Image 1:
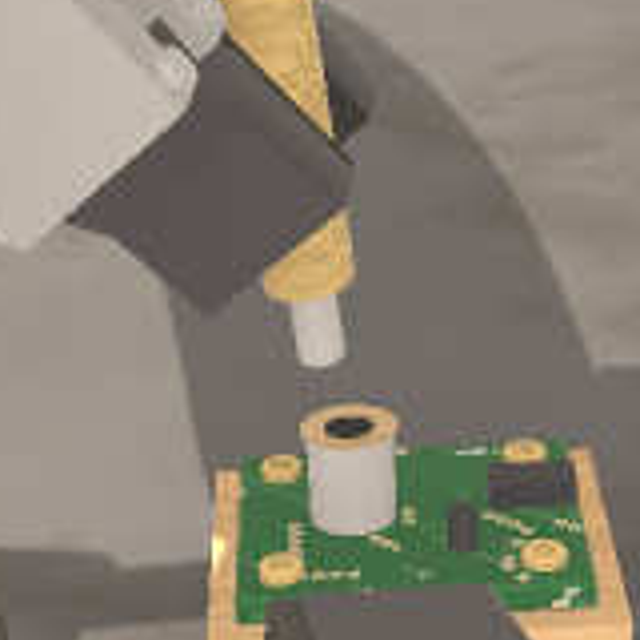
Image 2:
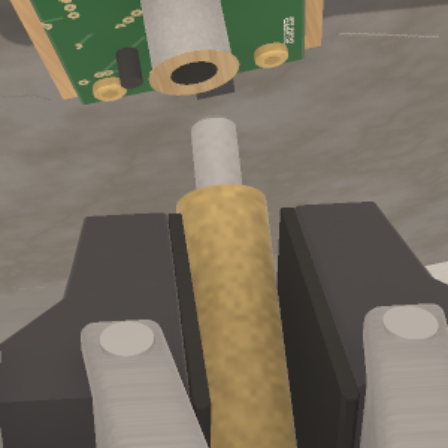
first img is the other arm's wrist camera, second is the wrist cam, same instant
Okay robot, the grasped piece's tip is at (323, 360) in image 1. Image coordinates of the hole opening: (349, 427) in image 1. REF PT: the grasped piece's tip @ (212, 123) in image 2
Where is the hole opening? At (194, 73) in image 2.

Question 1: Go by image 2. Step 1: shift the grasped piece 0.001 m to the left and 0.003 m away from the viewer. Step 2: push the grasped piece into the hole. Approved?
Not yet. Swing the grasped piece's rear end 5° to the right and 5° away from the viewer, pivoting on its tip. Then make that move, and guide it straight in.
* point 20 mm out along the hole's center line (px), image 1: (340, 273)
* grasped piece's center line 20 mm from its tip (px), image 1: (297, 210)
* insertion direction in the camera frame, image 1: [0.14, 0.86, 0.49]
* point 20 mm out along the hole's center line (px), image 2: (222, 217)
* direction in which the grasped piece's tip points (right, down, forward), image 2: [-0.06, -0.90, 0.43]
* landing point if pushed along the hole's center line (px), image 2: (200, 62)
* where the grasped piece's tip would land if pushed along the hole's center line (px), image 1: (327, 424)
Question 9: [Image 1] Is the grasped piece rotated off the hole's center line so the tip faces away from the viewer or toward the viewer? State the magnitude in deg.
5° away
